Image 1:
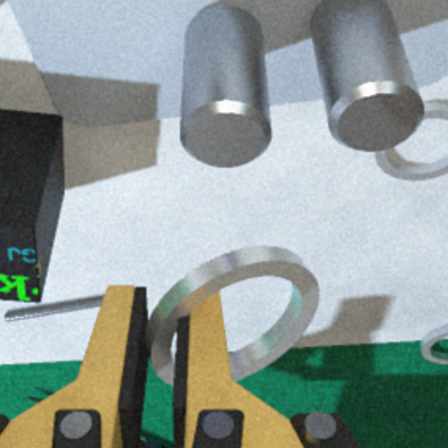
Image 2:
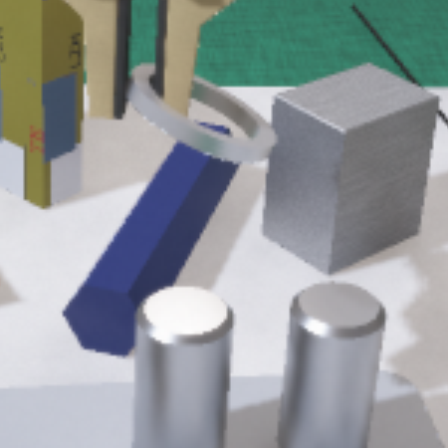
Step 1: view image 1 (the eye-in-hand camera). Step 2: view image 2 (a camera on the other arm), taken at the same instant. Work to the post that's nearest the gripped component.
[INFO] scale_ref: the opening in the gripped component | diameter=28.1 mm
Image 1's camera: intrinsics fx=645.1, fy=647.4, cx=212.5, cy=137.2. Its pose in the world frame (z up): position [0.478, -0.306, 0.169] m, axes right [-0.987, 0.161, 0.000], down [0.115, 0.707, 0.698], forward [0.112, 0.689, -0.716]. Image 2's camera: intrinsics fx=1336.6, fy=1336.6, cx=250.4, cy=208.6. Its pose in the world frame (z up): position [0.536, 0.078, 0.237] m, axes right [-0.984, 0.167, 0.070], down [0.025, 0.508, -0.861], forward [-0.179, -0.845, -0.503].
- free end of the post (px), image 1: (225, 141)
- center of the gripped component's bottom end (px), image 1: (230, 312)
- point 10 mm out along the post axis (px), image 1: (226, 169)
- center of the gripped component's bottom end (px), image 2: (197, 121)
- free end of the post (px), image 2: (186, 309)
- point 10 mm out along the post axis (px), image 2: (187, 275)
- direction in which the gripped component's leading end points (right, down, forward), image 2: [-0.44, 0.83, 0.35]
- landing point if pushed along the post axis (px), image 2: (186, 305)
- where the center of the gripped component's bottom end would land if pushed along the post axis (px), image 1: (226, 135)

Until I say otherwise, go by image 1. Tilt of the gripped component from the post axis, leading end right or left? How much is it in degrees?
left, 22°

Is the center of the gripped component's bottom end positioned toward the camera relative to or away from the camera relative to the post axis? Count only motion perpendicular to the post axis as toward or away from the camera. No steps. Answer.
toward

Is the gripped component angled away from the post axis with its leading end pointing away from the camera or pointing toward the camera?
away

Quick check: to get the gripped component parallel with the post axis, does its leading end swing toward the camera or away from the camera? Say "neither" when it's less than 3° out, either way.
toward

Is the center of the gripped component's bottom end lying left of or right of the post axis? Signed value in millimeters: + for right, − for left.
0.2

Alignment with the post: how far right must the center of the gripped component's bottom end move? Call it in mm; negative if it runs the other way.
-0.2

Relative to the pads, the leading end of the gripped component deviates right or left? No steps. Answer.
left

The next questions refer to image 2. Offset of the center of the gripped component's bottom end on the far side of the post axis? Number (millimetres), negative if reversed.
2.0

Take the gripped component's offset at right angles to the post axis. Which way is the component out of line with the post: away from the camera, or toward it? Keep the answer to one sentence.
It is out of line away from the camera.
